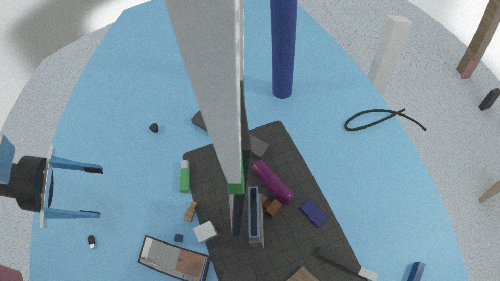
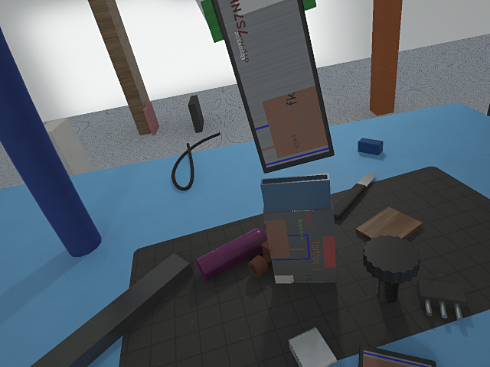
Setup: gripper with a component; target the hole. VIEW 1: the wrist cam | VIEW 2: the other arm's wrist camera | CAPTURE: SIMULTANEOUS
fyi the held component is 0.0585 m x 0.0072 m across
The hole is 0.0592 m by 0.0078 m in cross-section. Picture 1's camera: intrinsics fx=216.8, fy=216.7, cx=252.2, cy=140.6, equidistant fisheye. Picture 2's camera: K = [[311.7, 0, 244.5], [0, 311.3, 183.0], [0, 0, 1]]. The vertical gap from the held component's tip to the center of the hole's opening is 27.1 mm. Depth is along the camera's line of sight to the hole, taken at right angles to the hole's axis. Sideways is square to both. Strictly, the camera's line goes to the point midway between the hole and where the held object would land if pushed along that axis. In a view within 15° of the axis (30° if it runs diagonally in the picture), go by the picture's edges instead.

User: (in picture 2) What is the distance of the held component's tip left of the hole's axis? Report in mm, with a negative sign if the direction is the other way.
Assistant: -4.9
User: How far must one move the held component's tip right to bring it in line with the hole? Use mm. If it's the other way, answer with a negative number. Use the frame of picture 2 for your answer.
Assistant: -4.9
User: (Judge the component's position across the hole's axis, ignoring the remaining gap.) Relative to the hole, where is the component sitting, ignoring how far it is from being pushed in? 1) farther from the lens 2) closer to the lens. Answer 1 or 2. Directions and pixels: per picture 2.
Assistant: 2
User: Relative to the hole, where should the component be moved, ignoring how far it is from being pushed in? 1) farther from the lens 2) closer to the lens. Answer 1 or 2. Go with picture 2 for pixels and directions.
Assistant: 1
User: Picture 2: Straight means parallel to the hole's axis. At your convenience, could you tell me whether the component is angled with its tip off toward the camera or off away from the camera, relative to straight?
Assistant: Toward
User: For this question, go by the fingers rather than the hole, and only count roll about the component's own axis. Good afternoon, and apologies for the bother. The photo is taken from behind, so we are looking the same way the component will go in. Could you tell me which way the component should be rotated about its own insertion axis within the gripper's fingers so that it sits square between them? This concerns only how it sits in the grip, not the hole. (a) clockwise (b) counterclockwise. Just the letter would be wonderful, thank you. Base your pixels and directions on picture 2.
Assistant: a
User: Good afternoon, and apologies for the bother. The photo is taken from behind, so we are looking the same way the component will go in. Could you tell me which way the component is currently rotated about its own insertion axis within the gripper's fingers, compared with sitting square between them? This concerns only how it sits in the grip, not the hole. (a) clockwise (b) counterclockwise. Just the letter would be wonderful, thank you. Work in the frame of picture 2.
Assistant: b
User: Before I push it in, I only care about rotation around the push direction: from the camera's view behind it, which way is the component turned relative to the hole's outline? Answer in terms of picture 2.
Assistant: Counterclockwise
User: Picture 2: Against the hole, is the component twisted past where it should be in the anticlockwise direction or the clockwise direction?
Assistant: anticlockwise
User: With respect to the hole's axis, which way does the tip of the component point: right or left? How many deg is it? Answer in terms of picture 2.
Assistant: Right, 8°
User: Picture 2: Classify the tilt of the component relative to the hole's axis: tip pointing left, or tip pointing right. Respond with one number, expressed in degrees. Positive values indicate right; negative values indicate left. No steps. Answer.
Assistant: 8
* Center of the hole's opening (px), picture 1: (253, 211)
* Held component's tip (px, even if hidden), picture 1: (233, 210)
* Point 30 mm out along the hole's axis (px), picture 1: (251, 203)
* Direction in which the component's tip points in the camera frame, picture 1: [-0.10, 0.67, 0.74]
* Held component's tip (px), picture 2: (298, 163)
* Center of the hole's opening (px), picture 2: (294, 179)
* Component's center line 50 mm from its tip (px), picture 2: (283, 104)
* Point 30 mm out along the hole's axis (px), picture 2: (291, 150)
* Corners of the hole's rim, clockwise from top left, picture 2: (263, 179), (327, 174), (327, 178), (262, 184)
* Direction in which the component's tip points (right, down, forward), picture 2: [0.29, 0.89, 0.34]
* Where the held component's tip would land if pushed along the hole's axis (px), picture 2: (301, 190)
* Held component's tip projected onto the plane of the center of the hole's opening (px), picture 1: (236, 216)
